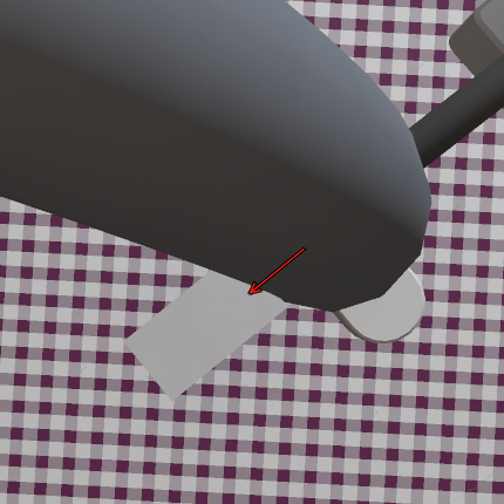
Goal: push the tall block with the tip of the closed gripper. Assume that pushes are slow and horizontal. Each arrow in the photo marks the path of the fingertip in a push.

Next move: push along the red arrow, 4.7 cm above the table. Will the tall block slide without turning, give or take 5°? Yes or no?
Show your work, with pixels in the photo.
The push goes from [304, 248] to [250, 292].
In the photo, it goes mostly left.
The center of mass is at [209, 322].
The push's line passes through the center of mass.
Pushing left, through the center of mass, slides it with almost no turn.
Answer: Yes
